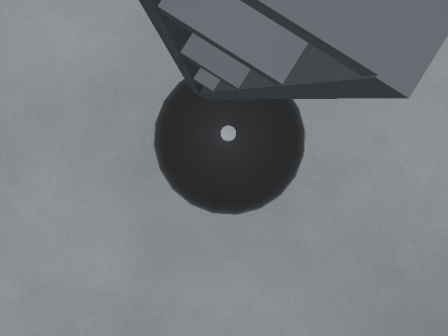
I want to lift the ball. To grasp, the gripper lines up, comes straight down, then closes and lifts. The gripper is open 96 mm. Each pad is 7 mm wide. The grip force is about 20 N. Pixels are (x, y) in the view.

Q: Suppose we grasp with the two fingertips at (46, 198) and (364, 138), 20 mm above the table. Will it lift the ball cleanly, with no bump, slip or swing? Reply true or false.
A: true
